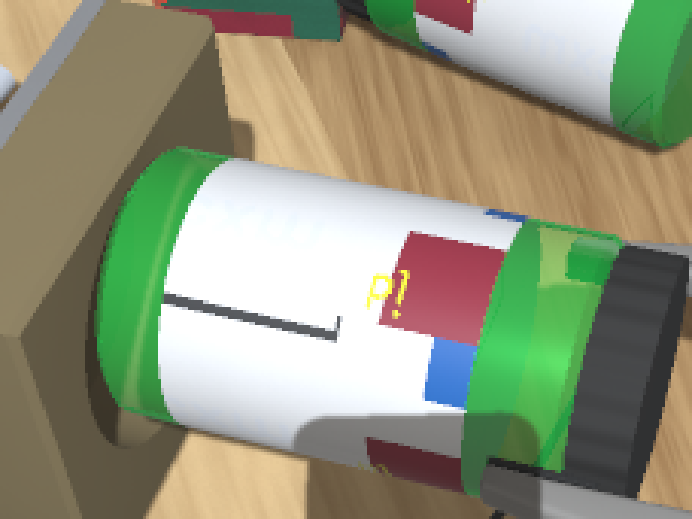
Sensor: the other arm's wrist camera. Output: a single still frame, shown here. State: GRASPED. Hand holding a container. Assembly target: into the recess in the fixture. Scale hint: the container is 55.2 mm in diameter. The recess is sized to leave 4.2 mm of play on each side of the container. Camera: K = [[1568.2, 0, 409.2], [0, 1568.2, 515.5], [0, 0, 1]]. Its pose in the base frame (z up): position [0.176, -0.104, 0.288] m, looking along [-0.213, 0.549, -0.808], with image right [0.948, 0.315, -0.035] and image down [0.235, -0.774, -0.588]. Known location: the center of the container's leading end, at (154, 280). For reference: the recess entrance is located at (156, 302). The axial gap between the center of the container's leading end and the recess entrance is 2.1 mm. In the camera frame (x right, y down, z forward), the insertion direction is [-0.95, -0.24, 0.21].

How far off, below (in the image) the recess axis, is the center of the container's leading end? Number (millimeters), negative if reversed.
-4
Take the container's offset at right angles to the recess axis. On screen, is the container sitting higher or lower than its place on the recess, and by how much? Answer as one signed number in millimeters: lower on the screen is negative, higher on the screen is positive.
+4 mm
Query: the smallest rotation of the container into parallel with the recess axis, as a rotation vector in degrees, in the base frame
[0, 0, 0]
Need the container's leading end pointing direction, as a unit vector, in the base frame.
[-1.00, 0.00, 0.00]
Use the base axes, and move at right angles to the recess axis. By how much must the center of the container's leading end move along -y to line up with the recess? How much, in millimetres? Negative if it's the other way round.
-2
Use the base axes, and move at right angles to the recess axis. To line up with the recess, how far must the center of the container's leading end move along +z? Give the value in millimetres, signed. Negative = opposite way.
-9
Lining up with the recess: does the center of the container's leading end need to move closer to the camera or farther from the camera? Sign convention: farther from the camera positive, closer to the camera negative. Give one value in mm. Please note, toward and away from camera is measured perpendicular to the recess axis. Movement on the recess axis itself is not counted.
8
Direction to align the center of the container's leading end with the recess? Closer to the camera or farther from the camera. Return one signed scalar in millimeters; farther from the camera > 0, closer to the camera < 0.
8
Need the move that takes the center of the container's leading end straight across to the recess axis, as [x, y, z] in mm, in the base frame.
[0.0, 2.1, -9.1]
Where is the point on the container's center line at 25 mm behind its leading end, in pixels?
(266, 305)
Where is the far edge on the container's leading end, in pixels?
(198, 291)
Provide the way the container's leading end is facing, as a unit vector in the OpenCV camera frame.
[-0.95, -0.24, 0.21]
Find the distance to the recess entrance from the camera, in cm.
33.9 cm
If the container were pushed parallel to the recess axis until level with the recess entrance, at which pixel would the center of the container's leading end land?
(145, 278)
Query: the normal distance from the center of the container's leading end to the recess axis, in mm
9
